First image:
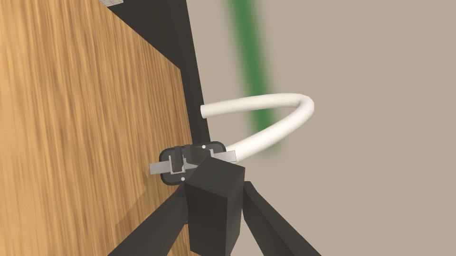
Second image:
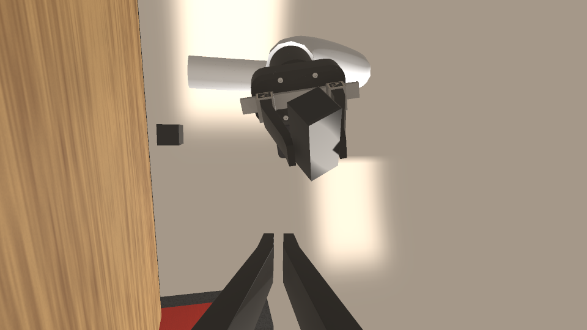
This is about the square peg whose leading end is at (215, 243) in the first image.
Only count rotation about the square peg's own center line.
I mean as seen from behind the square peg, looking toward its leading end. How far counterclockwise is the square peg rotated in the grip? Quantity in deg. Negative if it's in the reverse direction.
-25.4
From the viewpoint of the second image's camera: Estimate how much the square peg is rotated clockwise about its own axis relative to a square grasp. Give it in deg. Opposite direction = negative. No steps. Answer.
-25.4
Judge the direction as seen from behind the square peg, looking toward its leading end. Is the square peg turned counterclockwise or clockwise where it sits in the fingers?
clockwise
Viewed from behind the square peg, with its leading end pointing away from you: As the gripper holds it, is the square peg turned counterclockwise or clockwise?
clockwise
